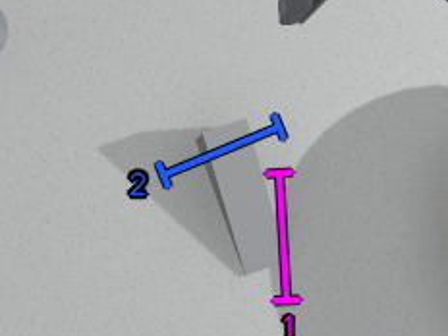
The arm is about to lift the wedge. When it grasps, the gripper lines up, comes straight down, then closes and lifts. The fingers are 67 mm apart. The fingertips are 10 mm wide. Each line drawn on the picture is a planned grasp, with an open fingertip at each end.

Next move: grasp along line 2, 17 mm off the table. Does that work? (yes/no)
yes
